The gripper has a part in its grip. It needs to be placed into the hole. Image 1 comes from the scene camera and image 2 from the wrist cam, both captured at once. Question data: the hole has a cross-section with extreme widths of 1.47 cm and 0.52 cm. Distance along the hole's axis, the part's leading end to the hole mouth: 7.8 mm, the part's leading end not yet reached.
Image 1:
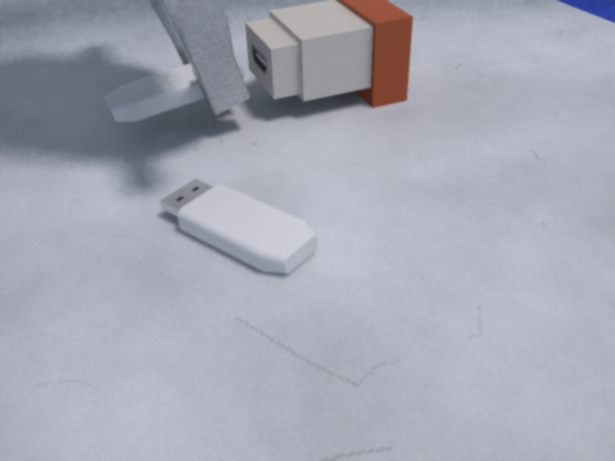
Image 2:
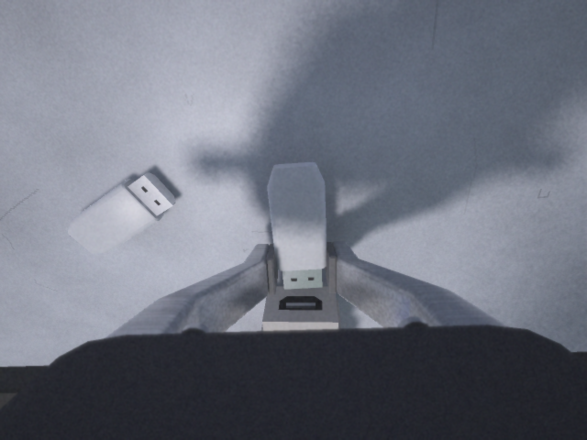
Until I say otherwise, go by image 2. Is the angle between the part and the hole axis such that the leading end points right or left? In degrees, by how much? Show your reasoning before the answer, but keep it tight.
Leading end at (303, 285)
30 mm back along its center line: (297, 211)
If it were straight, that would be at (300, 216)
The difference has a component of 2.7 px left
At about 3.08 px/mm, that's 2.7 / 3.08 = 0.9 mm
Its back end leans asin(0.9 / 30) = 2° that way, so its leading end points right
Final answer: Right, 2°
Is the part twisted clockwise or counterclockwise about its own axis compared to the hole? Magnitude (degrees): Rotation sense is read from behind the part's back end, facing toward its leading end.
Counterclockwise, 3°
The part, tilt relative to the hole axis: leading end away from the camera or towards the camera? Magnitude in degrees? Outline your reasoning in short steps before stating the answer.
Leading end at (303, 285)
30 mm back along its center line: (297, 211)
If it were straight, that would be at (300, 216)
The difference has a component of 5.7 px away from the camera
At about 1.55 px/mm, that's 5.7 / 1.55 = 3.7 mm
Its back end leans asin(3.7 / 30) = 7° that way, so its leading end points towards the camera
Final answer: Towards, 7°
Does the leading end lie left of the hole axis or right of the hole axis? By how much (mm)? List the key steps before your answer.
Leading end at (303, 285), hole at (300, 302)
Gap along the axis ≈ 7.8 mm
Pushed straight in, it lands at (303, 299)
Its miss has a component of 3.1 px right
Scale that way ≈ 2.59 px/mm
Offset = 3.1 / 2.59 = 1.2 mm
Final answer: Right, 1.2 mm
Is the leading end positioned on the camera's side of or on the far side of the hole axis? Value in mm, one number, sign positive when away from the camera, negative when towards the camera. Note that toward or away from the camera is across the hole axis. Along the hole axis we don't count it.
1.6
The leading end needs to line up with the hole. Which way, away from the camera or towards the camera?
Towards
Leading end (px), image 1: (237, 67)
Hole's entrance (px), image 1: (259, 59)
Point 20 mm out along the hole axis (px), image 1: (203, 70)
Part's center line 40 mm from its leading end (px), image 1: (126, 103)
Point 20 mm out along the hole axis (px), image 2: (298, 262)
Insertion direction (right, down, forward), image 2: [0.04, 0.85, 0.52]
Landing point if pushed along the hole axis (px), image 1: (258, 63)
